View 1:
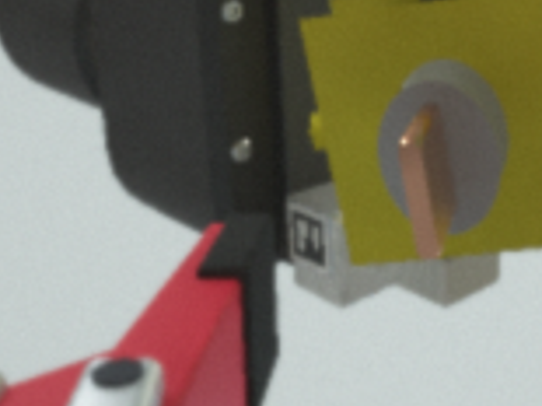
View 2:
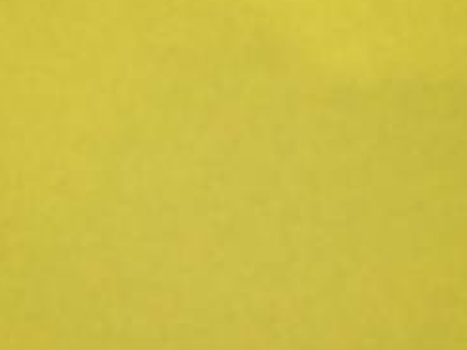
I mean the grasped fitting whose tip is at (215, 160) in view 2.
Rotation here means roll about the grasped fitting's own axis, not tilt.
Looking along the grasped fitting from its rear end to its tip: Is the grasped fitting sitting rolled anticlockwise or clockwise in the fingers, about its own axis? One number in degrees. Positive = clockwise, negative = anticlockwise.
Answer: 9.4
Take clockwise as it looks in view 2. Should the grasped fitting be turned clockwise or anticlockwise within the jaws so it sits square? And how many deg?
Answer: 9.4° anticlockwise
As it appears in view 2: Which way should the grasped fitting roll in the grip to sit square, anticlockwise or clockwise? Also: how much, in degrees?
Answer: 9.4° anticlockwise
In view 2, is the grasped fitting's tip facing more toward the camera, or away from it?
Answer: Away
